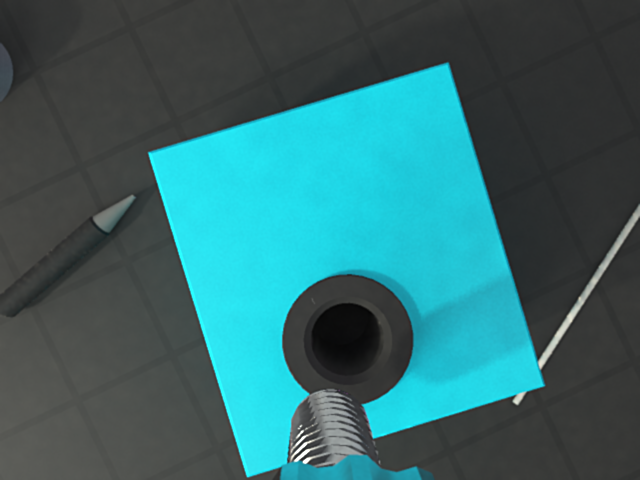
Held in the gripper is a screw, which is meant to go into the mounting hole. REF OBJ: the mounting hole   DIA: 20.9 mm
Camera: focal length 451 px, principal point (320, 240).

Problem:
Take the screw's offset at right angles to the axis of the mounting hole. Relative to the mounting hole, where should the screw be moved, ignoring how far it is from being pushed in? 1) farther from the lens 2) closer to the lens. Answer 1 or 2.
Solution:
2
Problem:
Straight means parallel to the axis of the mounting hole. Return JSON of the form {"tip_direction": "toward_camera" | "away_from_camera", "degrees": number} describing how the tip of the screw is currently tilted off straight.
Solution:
{"tip_direction": "toward_camera", "degrees": 3}
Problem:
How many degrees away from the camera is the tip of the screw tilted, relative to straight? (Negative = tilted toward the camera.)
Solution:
-3°
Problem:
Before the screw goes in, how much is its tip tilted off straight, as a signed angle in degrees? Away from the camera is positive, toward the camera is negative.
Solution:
-3°
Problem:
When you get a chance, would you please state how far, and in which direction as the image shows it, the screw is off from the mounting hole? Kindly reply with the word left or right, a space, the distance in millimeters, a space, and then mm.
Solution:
left 8.5 mm
